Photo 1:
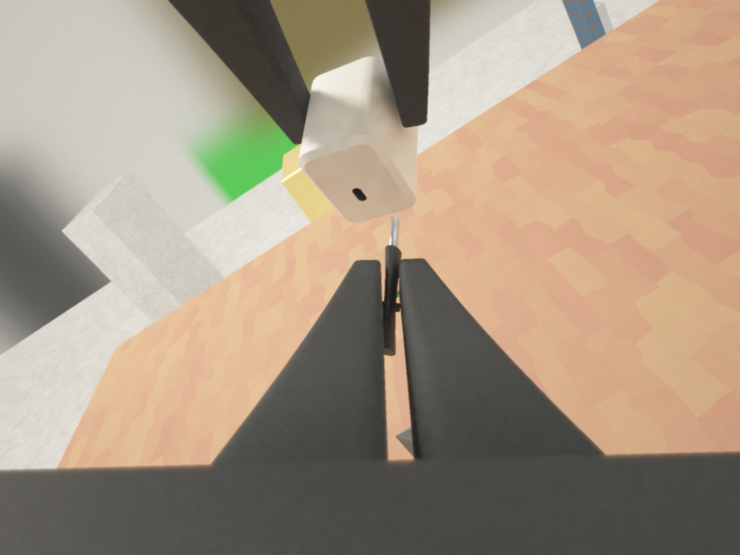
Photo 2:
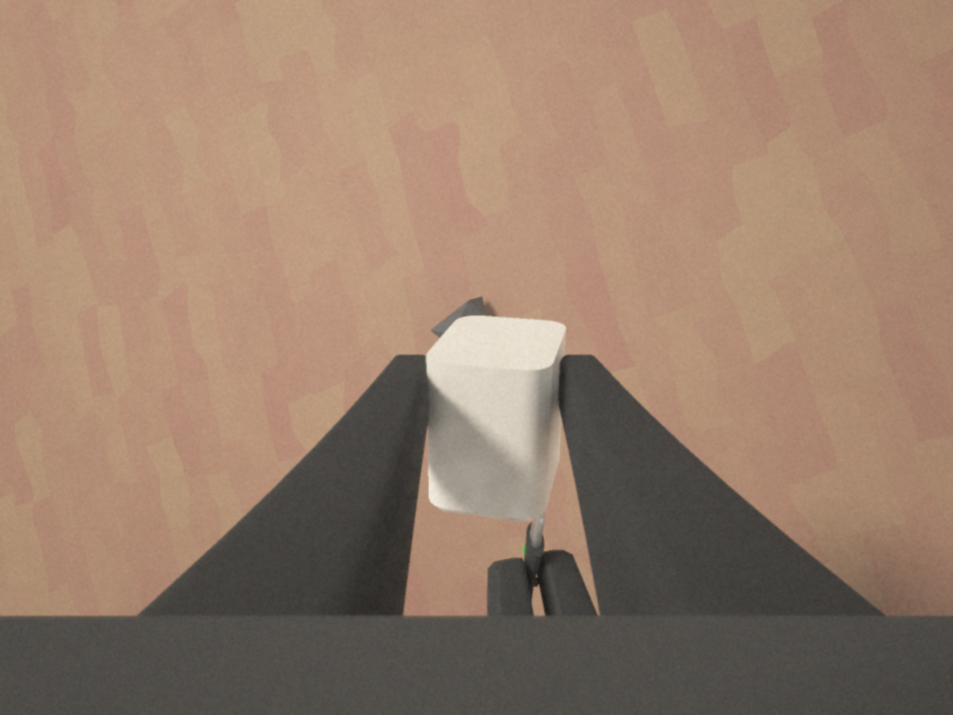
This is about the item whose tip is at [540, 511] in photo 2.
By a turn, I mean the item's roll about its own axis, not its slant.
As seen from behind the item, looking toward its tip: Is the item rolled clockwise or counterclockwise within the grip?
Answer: Counterclockwise
